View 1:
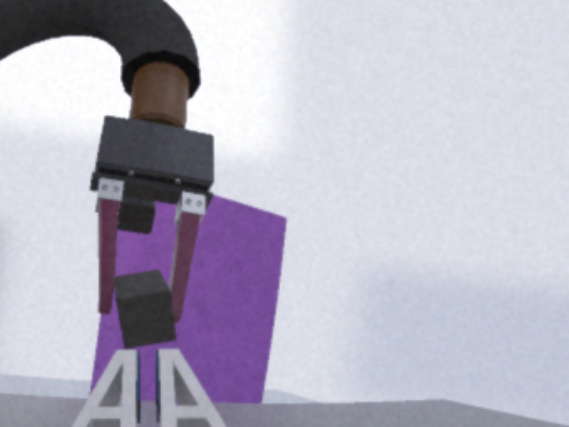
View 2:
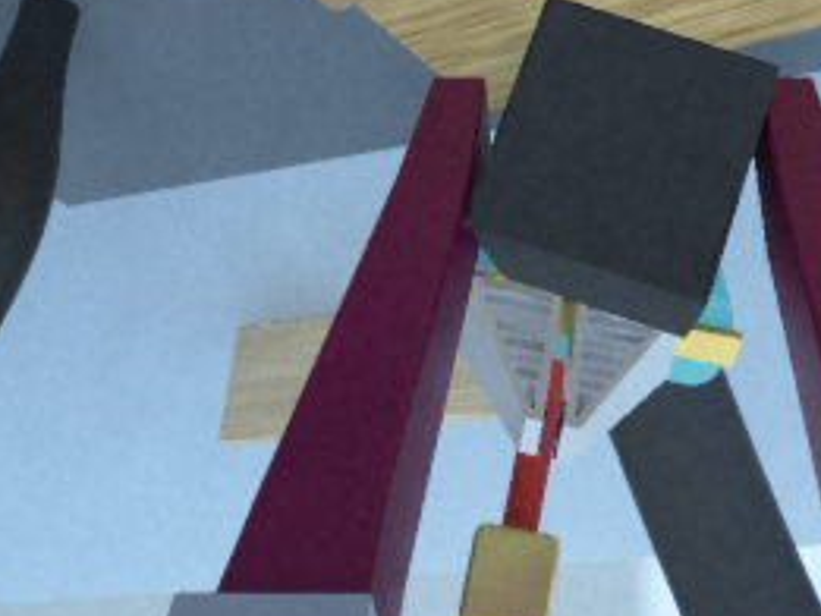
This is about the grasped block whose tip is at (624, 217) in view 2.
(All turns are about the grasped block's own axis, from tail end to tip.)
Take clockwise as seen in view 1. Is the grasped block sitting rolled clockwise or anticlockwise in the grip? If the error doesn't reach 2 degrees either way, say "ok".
Anticlockwise
